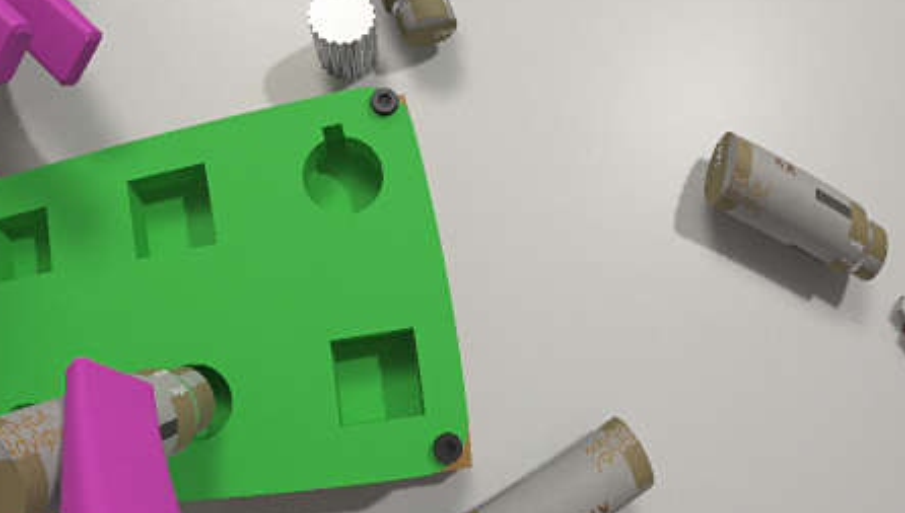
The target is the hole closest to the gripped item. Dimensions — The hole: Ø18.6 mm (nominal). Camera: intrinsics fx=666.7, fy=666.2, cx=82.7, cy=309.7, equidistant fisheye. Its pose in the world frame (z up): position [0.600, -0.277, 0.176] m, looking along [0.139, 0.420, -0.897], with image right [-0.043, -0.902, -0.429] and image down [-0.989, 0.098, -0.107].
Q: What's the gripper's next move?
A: Tilt the gripped item's rear end 12° toward the top of the picture and 20° nearer to the camera, pivoting on its tip. Move the gripped item 1 mm nearer to the camera. Then slide it straight in.
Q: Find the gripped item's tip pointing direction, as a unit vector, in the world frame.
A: [0.21, -0.33, -0.92]
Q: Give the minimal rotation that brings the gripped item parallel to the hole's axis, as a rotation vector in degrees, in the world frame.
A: [19, 12, 0]
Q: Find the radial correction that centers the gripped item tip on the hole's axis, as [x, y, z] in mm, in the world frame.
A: [-0.7, -0.8, 0.0]
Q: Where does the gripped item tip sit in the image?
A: [186, 399]
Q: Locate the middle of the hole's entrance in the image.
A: [194, 402]
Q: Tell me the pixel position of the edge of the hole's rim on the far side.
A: [157, 405]
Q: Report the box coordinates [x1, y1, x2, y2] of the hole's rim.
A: [157, 363, 232, 441]
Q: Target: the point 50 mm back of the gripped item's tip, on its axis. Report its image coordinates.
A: [27, 465]
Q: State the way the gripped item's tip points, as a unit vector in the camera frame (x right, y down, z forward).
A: [0.68, -0.14, 0.72]
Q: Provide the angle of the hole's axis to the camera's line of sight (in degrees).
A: 16°
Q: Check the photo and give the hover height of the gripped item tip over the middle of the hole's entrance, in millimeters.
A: 4 mm
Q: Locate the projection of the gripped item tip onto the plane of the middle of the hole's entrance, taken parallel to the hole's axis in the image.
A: [191, 399]
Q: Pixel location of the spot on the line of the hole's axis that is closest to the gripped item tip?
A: [190, 402]
